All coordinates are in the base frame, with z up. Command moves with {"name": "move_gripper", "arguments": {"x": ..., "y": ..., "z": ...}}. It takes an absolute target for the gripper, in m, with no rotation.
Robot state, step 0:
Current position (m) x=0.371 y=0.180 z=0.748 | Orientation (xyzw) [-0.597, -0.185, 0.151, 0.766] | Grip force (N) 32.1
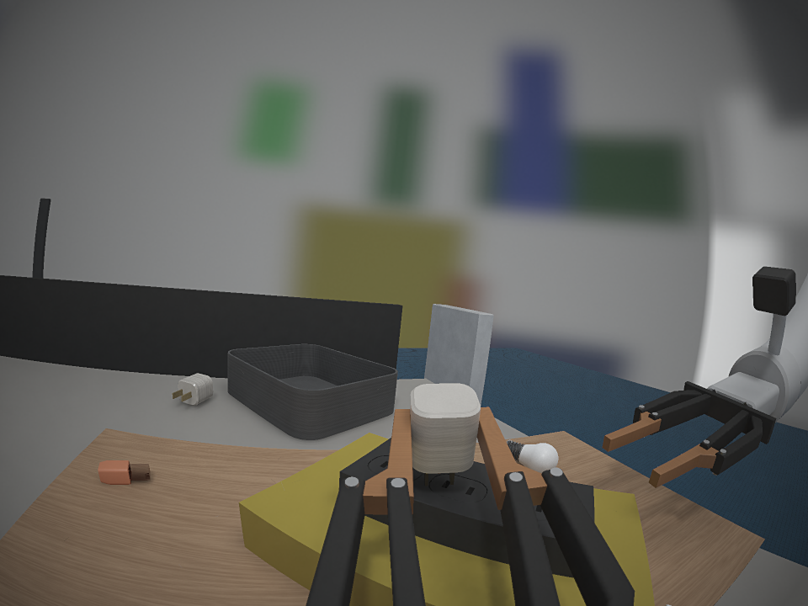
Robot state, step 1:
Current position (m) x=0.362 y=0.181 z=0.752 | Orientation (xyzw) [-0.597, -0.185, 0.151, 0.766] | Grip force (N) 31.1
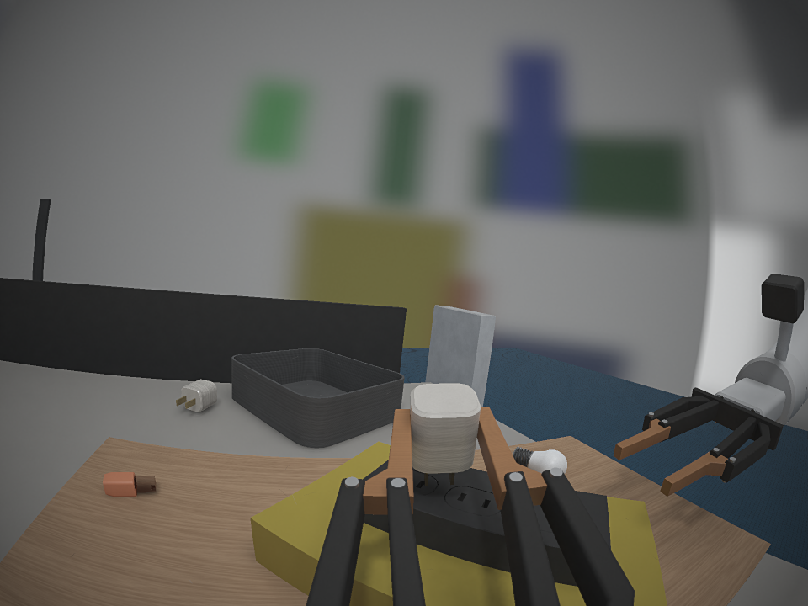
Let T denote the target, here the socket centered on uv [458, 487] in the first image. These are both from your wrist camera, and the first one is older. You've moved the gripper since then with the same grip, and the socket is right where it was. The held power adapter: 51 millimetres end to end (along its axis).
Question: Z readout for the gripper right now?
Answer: 0.752
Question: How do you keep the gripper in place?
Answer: {"name": "move_gripper", "arguments": {"x": 0.362, "y": 0.181, "z": 0.752}}
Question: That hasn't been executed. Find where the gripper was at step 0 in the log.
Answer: x=0.371 y=0.180 z=0.748
